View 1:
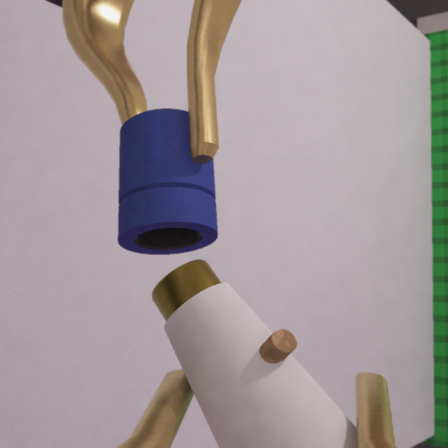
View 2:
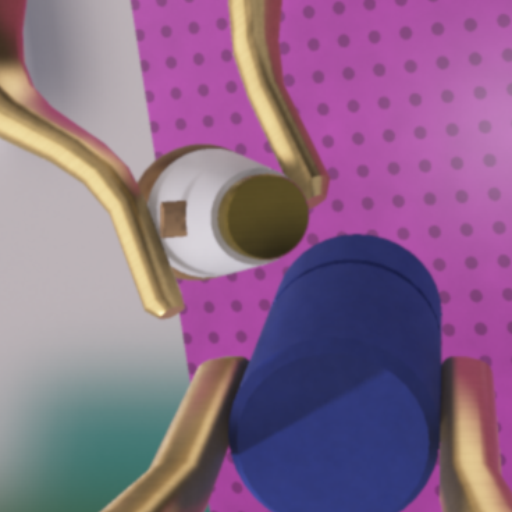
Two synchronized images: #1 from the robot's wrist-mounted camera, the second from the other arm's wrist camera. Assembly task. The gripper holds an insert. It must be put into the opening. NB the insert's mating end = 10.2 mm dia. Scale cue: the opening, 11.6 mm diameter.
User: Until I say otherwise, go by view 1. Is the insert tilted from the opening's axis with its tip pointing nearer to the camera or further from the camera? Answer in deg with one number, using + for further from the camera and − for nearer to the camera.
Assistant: +8
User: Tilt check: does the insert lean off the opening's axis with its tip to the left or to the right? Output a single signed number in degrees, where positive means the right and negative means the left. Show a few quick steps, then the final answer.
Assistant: Tip at (179, 279)
20 mm back along its center line: (248, 383)
If it were straight, that would be at (183, 412)
The difference has a component of 65.6 px to the right
At about 6.9 px/mm, that's 65.6 / 6.9 = 9.5 mm
Its tail end leans asin(9.5 / 20) = 28° that way, so its tip points to the left
Final answer: -28
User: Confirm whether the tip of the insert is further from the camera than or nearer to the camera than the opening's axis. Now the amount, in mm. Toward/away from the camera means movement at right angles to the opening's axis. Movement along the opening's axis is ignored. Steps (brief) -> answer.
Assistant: View 1: tip at (179, 279), opening at (169, 239)
View 2: tip at (268, 216), opening at (358, 313)
Let g be the gap along the axis, d the offset away from view 1's camera, and s the offset to the right in view 1
s ≈ 1.6 mm
In view 1 it looks 6.5 mm out along the axis: 0.94 g + 0.33 d = 6.5
In view 2 it looks -12.7 mm across the axis (right is positive): 0.9 d - 0.43 s = -12.7
Solving: g = 11.6 mm, d = -13.3 mm
Final answer: 13.3 mm nearer
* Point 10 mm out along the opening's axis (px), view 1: (170, 291)
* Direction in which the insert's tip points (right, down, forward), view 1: [-0.61, -0.70, 0.37]
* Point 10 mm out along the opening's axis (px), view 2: (365, 274)
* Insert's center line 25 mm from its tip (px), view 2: (231, 213)
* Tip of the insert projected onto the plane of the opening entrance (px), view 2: (249, 255)
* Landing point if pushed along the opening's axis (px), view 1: (177, 212)
